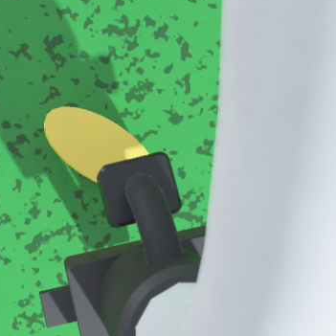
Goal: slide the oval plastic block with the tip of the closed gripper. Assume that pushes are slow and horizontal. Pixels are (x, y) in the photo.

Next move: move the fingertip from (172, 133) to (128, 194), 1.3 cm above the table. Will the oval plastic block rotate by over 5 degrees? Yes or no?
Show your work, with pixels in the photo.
In the photo, it goes mostly down.
The center of mass is at (98, 150).
The push's line passes right of the center of mass.
Pushing down, right of the center of mass, turns it clockwise.
Answer: Yes
